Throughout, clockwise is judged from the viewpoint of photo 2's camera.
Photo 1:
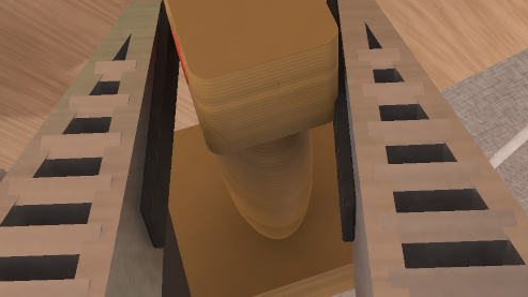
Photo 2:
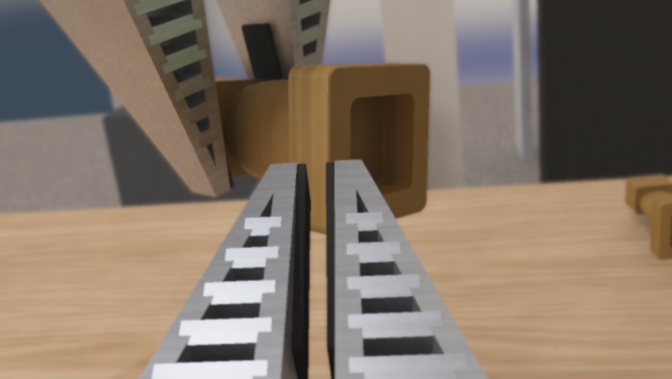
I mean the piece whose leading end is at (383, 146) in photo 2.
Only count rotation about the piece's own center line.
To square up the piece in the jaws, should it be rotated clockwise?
No
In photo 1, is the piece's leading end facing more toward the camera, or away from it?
Away
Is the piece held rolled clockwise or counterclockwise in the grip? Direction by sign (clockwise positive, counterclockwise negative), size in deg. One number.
17
